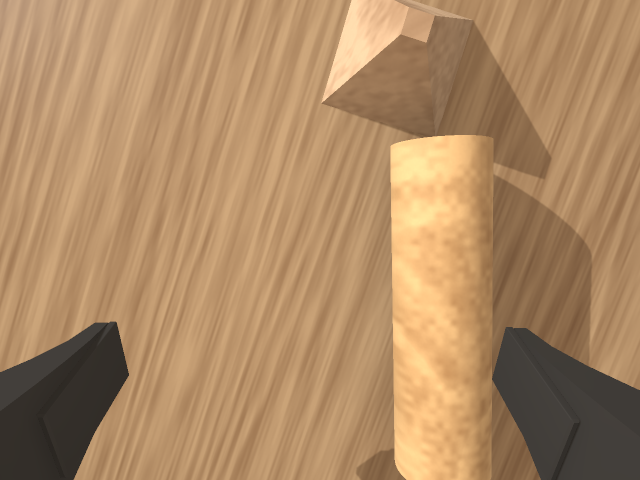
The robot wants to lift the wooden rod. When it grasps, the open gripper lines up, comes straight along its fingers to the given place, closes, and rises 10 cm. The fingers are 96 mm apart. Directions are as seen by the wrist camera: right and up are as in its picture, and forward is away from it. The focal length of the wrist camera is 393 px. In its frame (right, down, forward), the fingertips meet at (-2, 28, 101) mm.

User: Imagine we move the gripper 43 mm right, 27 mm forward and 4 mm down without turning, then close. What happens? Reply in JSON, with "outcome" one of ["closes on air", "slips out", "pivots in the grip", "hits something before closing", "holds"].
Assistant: {"outcome": "holds"}

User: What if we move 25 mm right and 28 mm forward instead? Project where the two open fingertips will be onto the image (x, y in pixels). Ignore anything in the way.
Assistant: (242, 324) and (534, 328)
